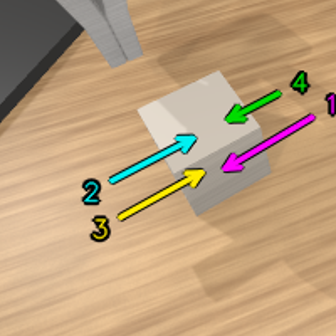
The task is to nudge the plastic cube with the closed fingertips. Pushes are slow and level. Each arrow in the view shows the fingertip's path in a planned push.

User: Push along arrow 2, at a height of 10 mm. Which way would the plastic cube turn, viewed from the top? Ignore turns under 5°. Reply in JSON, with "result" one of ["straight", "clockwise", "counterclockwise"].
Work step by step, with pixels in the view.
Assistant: The push goes from (111, 180) to (193, 138).
In the view, it goes mostly right.
The center of mass is at (207, 142). Projected to the push's height, it's at (212, 153).
The push's line passes above the center of mass.
Pushing right, above the center of mass, turns it clockwise.
Answer: {"result": "clockwise"}
